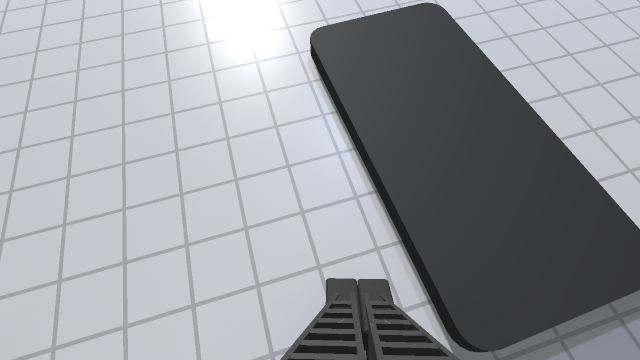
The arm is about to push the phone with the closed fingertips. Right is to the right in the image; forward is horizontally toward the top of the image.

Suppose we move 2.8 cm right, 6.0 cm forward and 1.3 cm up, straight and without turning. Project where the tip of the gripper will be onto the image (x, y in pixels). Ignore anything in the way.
(424, 118)

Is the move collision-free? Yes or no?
No
